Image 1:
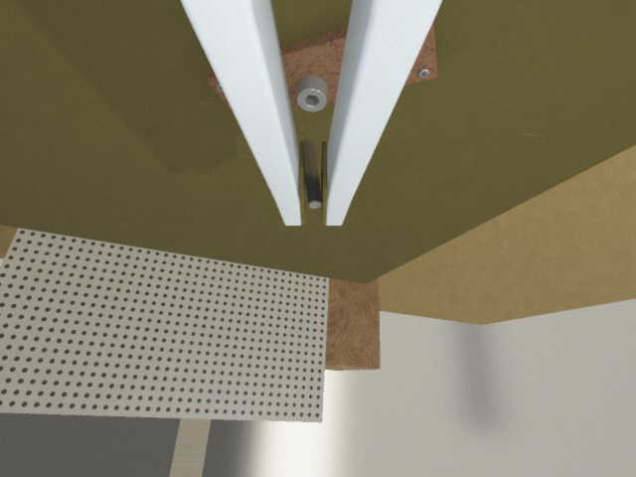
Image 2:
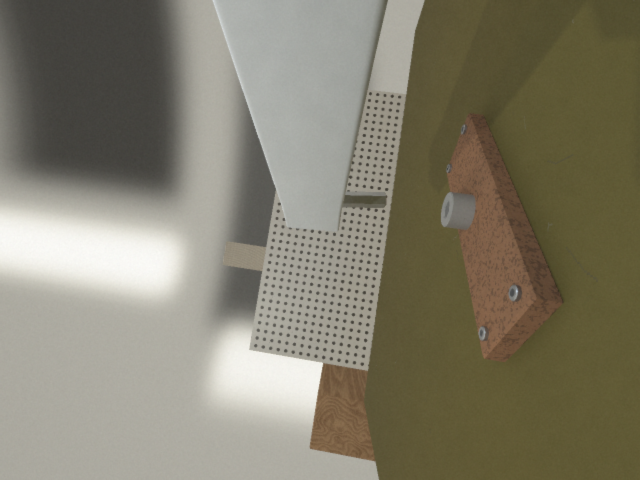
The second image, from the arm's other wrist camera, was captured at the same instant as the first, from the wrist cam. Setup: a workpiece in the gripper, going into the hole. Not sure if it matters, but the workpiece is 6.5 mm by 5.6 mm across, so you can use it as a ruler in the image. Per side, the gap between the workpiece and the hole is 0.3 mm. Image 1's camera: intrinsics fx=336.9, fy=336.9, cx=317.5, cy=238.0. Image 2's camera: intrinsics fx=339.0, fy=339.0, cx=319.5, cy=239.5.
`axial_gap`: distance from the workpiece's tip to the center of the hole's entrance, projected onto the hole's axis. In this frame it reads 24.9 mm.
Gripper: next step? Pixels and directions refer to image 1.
Swing the workpiece's back end 9° left and 4° away from the camera, pivoting on its tip. Turn it 21° counterclockwise, as seen from its back end. Then guide it straight in.
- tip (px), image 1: (307,143)
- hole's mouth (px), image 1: (311,101)
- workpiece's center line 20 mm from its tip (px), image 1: (312,179)
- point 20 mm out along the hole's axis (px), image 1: (308,134)
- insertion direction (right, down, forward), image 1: [0.06, -0.92, 0.39]
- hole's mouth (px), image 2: (446,209)
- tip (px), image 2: (385,200)
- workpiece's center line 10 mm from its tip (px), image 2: (360,199)
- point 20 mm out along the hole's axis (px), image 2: (396,202)
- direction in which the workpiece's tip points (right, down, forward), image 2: [1.00, 0.02, 0.05]
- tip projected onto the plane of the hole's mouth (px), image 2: (446,208)
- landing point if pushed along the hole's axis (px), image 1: (311,101)

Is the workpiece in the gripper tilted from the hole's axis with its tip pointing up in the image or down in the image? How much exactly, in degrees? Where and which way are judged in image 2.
6° up
